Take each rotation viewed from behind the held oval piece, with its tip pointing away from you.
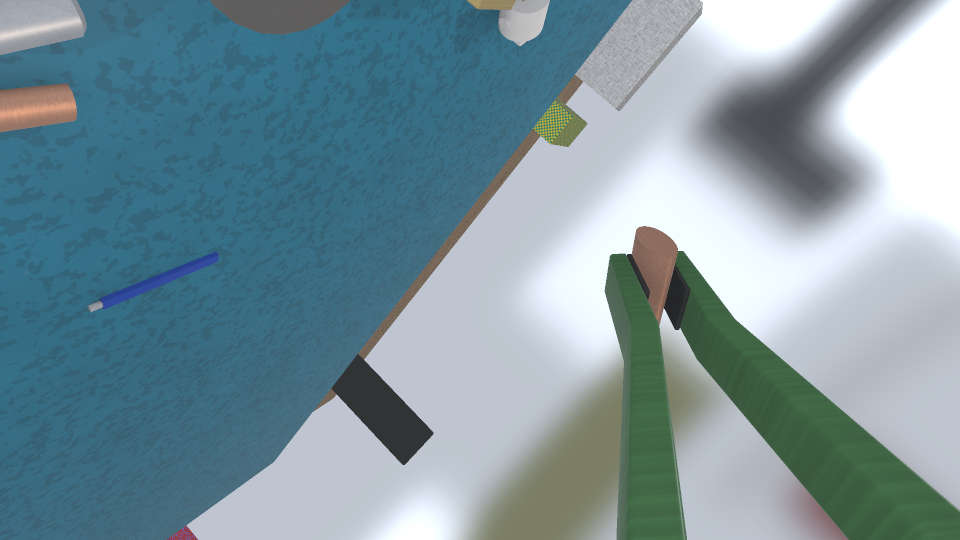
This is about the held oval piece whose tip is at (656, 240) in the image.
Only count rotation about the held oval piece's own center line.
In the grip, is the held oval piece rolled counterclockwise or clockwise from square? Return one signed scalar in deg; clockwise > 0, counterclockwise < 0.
+12
